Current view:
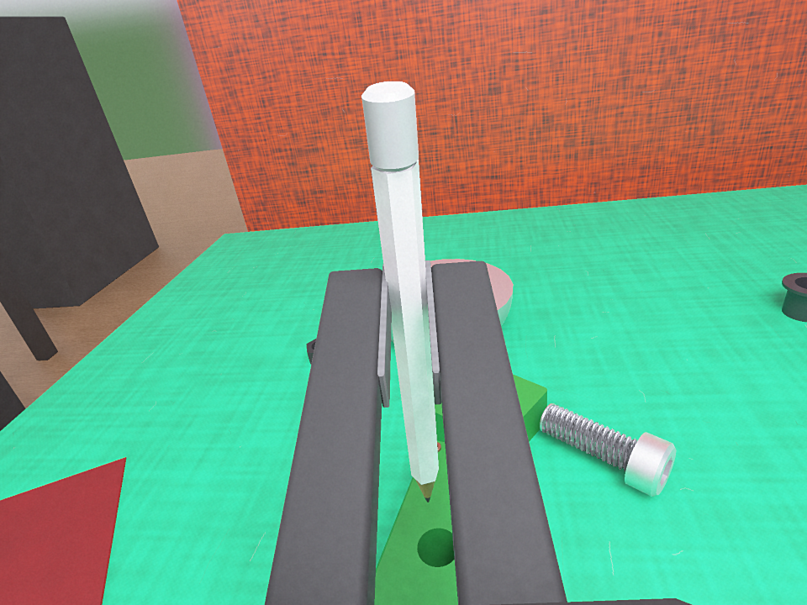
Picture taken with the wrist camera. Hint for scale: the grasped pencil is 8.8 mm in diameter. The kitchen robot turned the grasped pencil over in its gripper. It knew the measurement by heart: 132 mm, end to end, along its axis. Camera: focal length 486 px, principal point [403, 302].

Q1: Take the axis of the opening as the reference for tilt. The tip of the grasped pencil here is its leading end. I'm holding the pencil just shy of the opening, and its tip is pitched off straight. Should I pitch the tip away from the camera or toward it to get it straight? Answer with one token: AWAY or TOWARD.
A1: TOWARD
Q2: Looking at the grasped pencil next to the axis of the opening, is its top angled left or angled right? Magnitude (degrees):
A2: right, 1.9 degrees
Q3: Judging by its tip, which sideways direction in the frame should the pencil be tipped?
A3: Right
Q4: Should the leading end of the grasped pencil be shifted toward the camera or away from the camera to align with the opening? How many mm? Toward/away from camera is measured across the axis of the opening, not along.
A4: toward, 0.4 mm
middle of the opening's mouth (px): [437, 546]
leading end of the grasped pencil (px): [427, 501]
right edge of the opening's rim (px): [458, 543]
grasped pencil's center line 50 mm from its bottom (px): [418, 406]
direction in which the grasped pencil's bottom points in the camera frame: [0.08, 0.77, 0.63]
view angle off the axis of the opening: 33.8 degrees
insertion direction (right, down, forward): [0.13, 0.86, 0.49]
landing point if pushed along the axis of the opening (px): [435, 546]
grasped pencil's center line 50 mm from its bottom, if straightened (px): [409, 385]
